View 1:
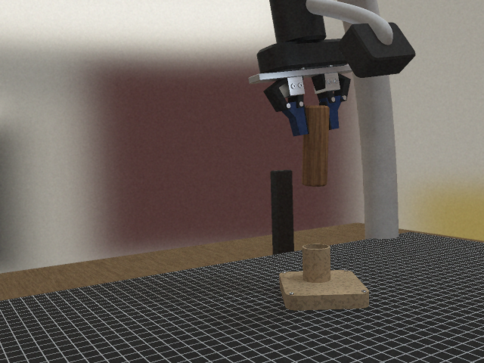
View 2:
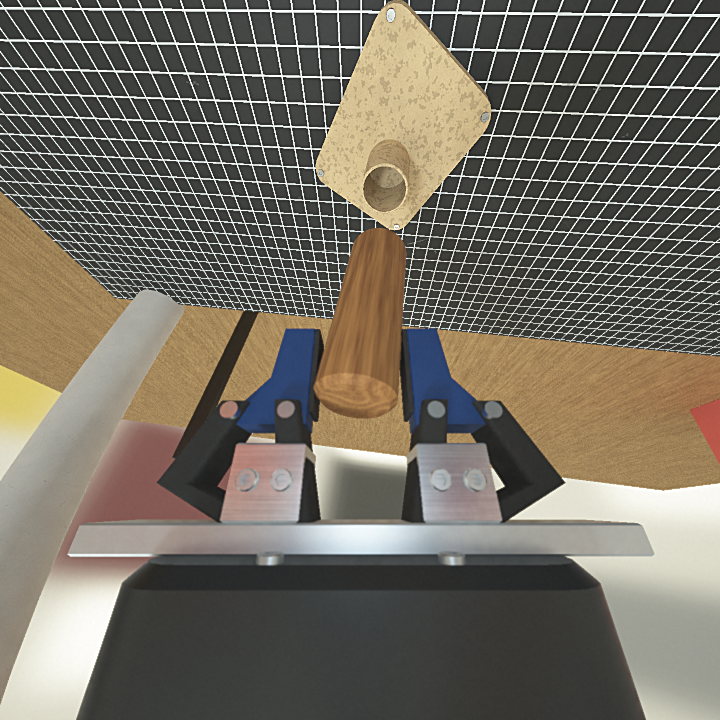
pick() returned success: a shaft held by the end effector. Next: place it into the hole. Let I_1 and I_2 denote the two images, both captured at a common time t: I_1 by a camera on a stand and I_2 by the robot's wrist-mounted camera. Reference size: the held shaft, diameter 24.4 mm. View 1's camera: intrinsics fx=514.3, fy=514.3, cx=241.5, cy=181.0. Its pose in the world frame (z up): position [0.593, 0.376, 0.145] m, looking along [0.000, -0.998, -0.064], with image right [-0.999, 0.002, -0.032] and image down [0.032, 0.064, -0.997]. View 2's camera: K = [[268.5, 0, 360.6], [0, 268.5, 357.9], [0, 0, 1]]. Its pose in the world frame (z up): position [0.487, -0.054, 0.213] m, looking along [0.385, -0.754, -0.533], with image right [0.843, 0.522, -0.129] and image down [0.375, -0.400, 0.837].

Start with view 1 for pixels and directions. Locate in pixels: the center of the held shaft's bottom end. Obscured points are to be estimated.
(314, 185)

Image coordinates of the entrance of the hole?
(316, 246)

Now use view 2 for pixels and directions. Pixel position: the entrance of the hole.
(384, 190)

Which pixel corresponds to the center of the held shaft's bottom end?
(379, 252)

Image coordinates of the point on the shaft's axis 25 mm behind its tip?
(373, 287)

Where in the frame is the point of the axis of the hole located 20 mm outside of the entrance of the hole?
(381, 209)

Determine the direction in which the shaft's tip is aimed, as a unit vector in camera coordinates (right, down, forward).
[0.13, -0.80, 0.59]

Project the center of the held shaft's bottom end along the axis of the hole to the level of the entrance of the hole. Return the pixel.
(389, 185)

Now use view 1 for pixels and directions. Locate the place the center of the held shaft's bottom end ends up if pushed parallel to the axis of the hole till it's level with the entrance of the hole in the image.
(315, 247)

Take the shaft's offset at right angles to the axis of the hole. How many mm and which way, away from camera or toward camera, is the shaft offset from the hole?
3.6 mm toward the camera.

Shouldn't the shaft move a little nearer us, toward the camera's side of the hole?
No

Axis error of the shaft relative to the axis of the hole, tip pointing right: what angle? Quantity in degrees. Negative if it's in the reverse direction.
-3

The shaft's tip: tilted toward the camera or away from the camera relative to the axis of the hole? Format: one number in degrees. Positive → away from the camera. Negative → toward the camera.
3

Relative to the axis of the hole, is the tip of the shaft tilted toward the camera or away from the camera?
away
